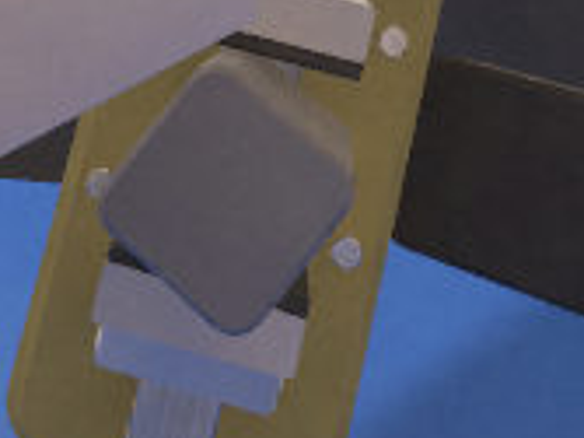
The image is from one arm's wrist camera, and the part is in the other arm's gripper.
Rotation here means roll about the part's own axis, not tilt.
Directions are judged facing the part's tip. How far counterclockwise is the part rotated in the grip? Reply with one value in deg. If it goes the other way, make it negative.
-25
